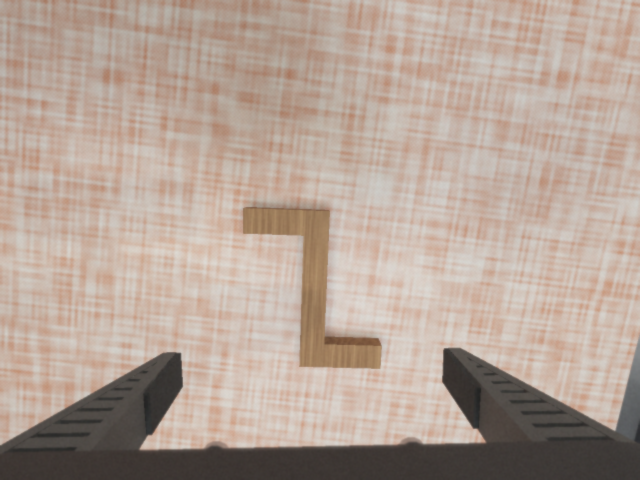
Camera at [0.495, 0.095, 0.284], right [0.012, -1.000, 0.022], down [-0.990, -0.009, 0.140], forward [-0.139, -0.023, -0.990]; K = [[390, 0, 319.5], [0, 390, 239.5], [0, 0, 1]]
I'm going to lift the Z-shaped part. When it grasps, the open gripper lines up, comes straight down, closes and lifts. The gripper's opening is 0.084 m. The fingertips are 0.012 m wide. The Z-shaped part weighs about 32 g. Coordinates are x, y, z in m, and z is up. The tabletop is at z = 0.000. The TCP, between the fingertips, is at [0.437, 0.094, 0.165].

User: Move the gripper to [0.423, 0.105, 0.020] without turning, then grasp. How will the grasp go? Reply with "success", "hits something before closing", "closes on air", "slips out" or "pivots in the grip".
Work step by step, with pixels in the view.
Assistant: Open fingertips: [235, 290] and [355, 288]
Their height above the table: 0.020 m
Way in: clear.
Between the pads: nothing. They close 0.005 m short of it.
Answer: closes on air
